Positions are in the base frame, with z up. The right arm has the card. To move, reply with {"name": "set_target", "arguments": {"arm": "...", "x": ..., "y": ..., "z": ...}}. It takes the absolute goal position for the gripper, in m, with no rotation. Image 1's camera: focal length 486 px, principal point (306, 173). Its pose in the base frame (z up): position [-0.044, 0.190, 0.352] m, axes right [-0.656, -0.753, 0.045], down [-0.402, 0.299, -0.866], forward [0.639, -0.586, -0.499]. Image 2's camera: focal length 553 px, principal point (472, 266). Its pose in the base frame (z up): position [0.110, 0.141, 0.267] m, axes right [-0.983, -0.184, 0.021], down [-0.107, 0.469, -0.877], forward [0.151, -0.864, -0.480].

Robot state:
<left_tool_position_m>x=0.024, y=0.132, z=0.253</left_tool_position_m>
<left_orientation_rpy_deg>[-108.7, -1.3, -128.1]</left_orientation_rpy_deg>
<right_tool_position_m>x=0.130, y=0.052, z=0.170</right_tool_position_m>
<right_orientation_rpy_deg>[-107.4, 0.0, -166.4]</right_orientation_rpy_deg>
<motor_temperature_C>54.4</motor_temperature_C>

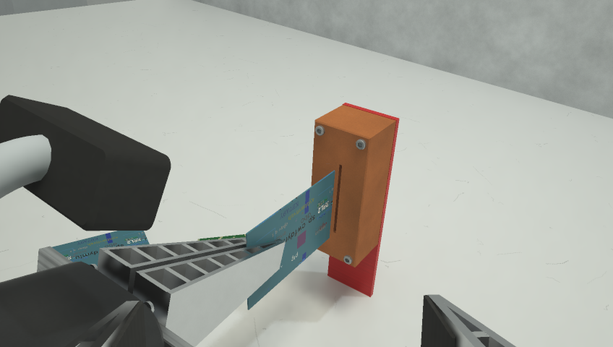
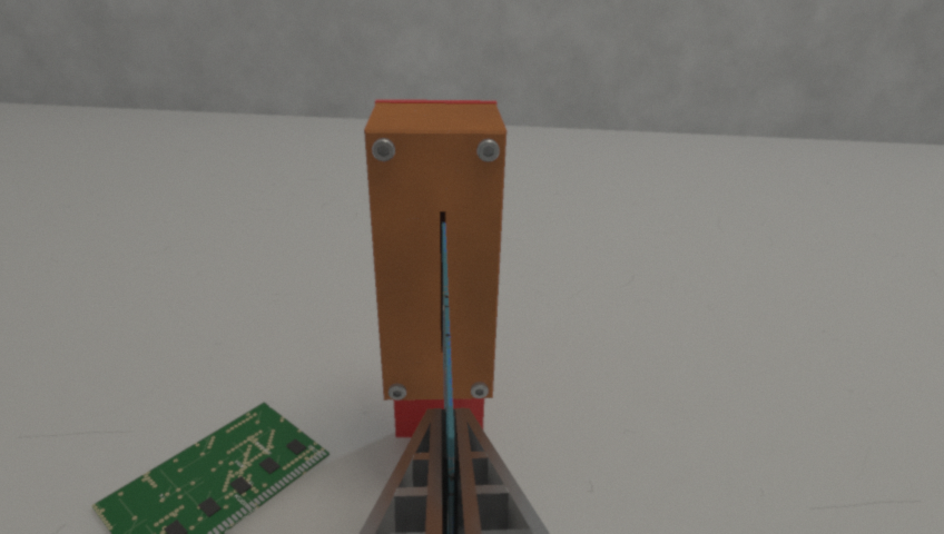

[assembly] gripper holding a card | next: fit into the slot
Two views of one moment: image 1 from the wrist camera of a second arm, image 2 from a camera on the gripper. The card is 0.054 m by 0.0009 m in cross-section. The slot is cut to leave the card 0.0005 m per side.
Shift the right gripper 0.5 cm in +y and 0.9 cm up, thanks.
{"name": "set_target", "arguments": {"arm": "right", "x": 0.130, "y": 0.057, "z": 0.179}}
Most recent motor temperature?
54.4 C
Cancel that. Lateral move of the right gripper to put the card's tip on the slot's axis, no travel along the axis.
{"name": "set_target", "arguments": {"arm": "right", "x": 0.130, "y": 0.052, "z": 0.170}}
